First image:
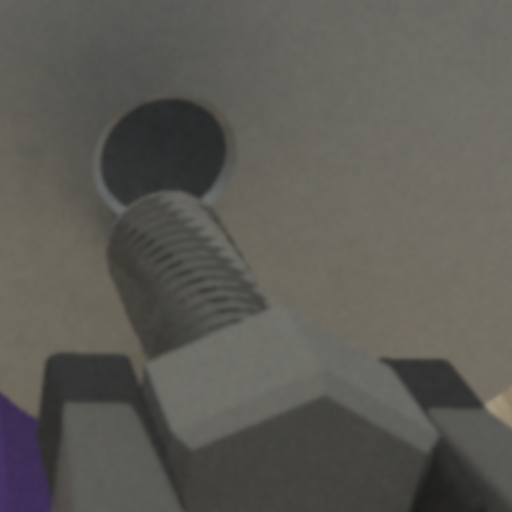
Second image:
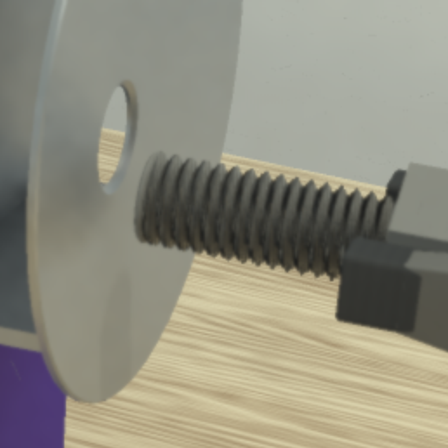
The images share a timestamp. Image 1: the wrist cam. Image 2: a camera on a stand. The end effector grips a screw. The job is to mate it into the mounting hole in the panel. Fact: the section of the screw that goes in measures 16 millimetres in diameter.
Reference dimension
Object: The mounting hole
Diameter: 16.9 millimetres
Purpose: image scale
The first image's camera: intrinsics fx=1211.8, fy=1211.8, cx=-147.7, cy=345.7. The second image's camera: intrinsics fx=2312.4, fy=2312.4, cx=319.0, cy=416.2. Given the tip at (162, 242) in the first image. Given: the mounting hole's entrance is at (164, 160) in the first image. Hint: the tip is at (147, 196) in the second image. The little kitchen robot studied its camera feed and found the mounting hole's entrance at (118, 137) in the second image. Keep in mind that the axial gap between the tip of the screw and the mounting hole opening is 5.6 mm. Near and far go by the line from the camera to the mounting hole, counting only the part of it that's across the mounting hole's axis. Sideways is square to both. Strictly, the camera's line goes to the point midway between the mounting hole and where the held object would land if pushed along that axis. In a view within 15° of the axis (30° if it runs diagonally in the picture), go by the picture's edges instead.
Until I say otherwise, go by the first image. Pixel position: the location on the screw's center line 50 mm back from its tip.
(275, 466)

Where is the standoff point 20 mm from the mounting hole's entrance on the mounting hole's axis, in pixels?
(195, 221)

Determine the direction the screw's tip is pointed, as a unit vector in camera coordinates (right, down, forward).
[0.00, -0.51, 0.86]

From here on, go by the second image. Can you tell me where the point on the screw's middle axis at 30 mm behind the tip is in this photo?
(322, 230)

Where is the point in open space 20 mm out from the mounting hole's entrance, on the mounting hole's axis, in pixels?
(234, 158)

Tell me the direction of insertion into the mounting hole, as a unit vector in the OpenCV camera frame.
[-0.96, -0.20, 0.20]

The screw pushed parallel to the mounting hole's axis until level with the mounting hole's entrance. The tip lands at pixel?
(115, 190)

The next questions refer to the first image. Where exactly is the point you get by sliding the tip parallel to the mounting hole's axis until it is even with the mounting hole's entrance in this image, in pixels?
(155, 225)

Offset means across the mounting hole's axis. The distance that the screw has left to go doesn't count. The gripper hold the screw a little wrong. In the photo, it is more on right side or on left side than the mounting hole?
Left side

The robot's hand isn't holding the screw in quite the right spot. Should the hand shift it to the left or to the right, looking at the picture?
It should shift it to the right.

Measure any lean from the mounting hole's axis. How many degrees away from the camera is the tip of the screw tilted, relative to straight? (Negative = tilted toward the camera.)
-2.2°

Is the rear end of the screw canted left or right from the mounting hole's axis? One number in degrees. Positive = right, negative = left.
1.4

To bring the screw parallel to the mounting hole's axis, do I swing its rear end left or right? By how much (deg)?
Left, 1.4 degrees

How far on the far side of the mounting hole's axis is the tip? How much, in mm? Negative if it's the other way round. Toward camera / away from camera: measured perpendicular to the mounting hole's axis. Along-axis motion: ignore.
8

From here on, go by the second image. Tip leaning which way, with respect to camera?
Toward the camera.
